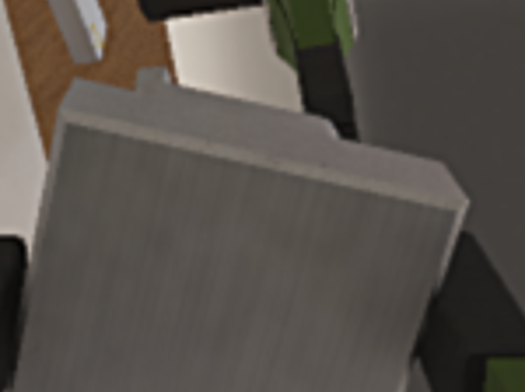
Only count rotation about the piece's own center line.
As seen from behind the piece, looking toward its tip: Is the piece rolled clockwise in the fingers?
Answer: Yes
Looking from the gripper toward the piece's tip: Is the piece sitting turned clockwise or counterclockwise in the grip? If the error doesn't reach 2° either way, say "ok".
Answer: Clockwise
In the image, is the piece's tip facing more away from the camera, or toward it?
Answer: Away
